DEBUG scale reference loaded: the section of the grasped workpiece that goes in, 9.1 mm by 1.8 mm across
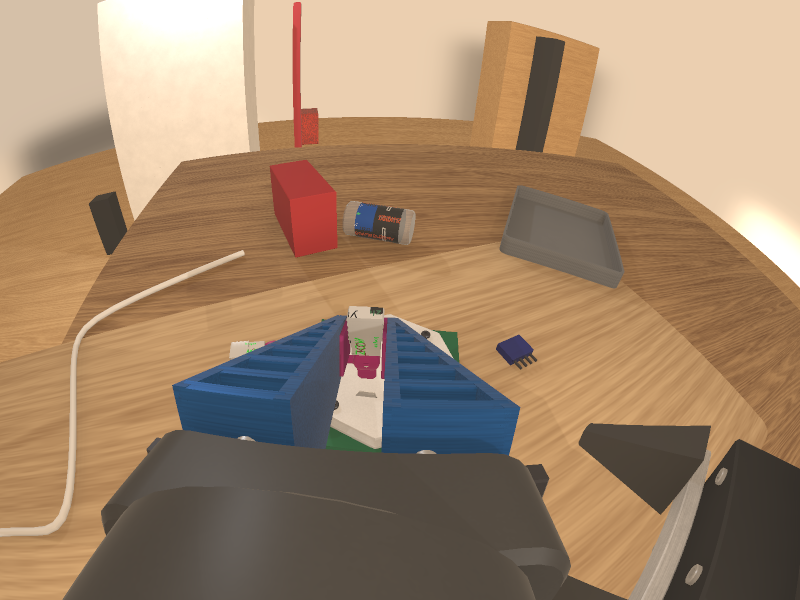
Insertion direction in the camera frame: [-0.07, 0.76, 0.65]
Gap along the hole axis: 10.2 mm
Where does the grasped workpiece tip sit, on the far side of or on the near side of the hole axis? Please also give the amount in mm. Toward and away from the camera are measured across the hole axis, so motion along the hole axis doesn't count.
Far side, 2.7 mm
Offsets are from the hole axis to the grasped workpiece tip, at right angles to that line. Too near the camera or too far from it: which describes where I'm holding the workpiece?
Too far from it.
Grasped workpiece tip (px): (367, 377)
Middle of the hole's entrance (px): (366, 394)
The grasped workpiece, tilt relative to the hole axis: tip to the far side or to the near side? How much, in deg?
Far side, 2.4°
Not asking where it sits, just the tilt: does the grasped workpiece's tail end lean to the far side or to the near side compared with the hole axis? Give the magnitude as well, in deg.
Near side, 2.4°
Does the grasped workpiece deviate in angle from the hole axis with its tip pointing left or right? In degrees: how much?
Right, 1.2°
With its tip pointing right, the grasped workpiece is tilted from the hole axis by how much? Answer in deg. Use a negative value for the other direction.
+1.2
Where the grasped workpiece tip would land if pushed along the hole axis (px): (367, 389)
